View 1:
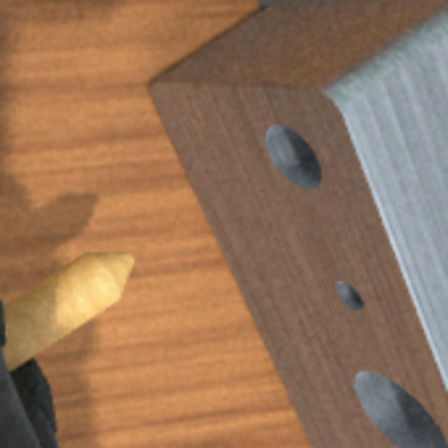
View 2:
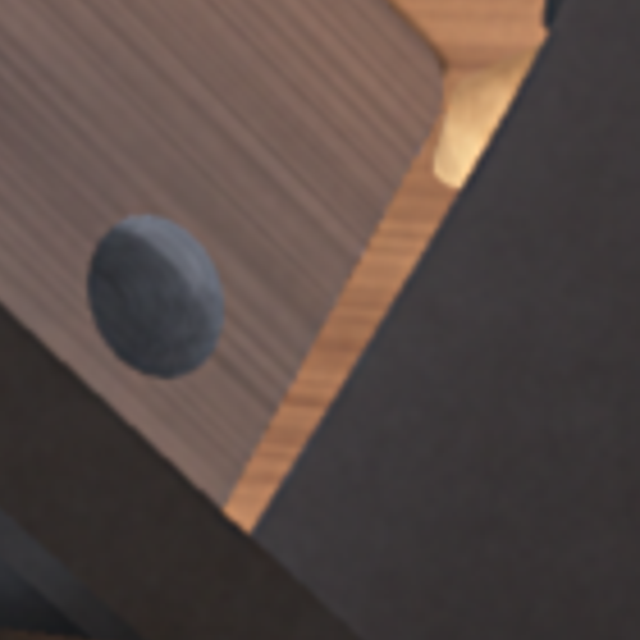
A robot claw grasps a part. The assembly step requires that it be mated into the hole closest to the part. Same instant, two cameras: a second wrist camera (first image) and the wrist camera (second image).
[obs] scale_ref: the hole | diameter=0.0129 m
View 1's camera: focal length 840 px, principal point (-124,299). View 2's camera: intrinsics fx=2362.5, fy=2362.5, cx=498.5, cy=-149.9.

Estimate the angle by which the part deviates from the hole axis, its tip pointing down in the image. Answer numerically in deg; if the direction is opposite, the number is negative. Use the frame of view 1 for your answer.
0
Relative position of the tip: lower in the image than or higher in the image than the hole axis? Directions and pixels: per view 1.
higher
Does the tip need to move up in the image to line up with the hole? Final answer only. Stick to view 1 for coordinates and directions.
no
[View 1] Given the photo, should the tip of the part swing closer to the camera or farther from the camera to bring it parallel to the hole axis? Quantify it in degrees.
0°
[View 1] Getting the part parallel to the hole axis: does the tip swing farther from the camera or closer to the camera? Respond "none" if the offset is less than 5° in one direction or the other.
none
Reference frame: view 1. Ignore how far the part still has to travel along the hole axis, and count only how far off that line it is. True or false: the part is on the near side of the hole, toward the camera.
False
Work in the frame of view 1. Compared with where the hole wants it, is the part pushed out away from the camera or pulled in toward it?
Pushed out
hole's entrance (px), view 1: (292,157)
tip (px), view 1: (130,257)
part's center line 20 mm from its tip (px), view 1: (33,321)
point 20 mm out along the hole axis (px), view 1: (196,221)
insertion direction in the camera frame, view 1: [0.84, -0.55, 0.03]
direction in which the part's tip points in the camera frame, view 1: [0.84, -0.54, 0.02]
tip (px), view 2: (444,167)
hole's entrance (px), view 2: (156,296)
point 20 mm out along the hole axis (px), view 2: (317,223)
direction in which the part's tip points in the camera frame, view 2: [-0.67, 0.38, 0.63]
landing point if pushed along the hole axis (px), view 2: (168,292)
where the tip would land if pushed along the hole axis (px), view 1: (287,153)
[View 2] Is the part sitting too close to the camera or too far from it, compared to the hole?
Too far
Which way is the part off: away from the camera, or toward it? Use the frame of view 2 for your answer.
away
